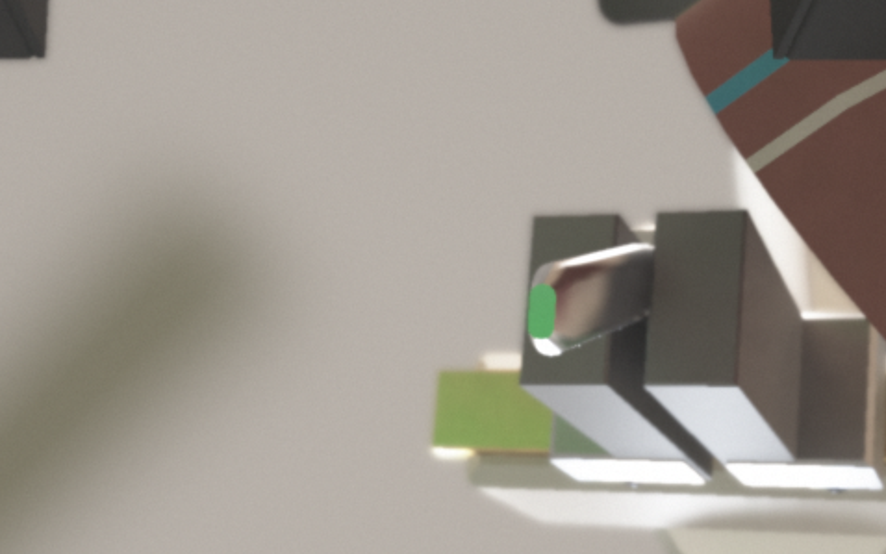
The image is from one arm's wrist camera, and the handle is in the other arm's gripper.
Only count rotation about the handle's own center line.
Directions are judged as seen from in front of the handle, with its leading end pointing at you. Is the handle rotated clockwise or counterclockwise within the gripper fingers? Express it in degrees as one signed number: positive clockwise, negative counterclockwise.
5
